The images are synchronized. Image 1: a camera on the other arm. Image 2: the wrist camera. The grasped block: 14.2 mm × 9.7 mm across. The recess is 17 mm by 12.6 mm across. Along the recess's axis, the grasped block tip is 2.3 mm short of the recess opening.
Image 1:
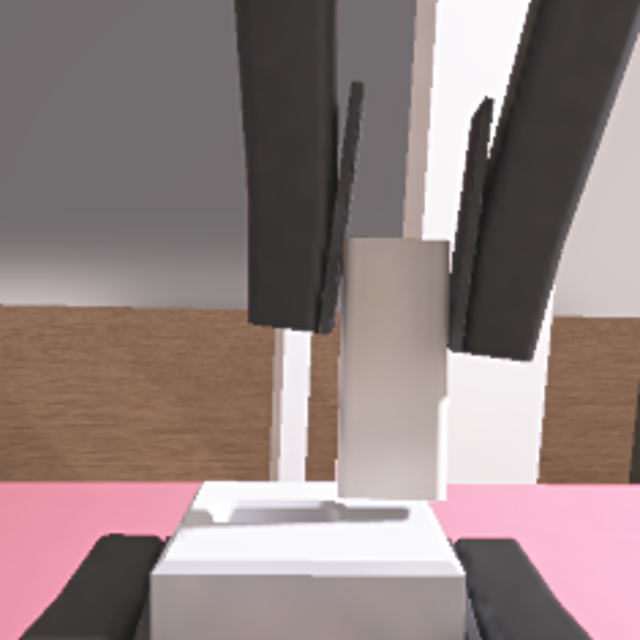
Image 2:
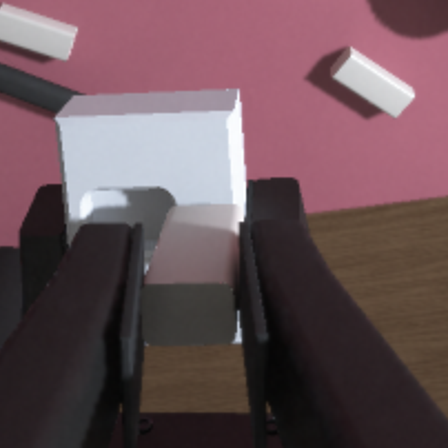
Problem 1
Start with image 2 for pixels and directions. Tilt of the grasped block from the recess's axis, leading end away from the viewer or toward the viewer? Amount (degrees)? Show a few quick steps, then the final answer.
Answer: If it were straight, the grasped block would be seen about 26° from end-on
It's seen about 22° from end-on
Its back end leans 26 - 22 = 4° toward the viewer, so its leading end points away from the viewer
So: 4° away

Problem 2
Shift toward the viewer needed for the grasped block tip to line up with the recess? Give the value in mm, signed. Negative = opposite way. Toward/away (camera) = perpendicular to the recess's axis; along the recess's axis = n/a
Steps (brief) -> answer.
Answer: Image 2: leading end at [206, 229], recess at [129, 222]
Image 1: leading end at [389, 495], recess at [277, 510]
Let g be the gap along the axis, d the offset away from image 2's camera, and s the offset to the right in image 2
s ≈ 14.3 mm
In image 2 it looks -4.5 mm out along the axis: 0.45 g + 0.89 d - 0.08 s = -4.5
In image 1 it looks 2.0 mm out along the axis: 0.98 g - 0.19 d - 0.08 s = 2.0
Solving: g = 2.3 mm, d = -4.9 mm
So: -4.9

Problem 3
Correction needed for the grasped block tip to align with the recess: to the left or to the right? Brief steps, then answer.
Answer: Leading end at [206, 229], recess at [129, 222]
Gap along the axis ≈ 2.3 mm
Pushed straight in, it lands at [207, 224]
Its miss has a component of 74.8 px to the right
Scale that way ≈ 5.25 px/mm
Offset = 74.8 / 5.25 = 14.2 mm
So: Left
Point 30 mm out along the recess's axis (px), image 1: [279, 286]
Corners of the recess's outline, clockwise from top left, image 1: [218, 500], [339, 501], [342, 521], [209, 520]
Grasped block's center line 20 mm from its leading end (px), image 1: [393, 345]
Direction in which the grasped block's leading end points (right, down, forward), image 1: [-0.03, 1.00, -0.07]
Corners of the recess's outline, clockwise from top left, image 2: [83, 192], [170, 190], [176, 252], [89, 253]
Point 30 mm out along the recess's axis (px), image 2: [94, 303]
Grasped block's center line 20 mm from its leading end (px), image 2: [196, 274]
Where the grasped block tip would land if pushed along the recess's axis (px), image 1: [389, 512]

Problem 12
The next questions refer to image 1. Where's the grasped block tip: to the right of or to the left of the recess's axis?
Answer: Right

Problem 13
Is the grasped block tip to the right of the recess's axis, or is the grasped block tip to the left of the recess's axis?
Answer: Right
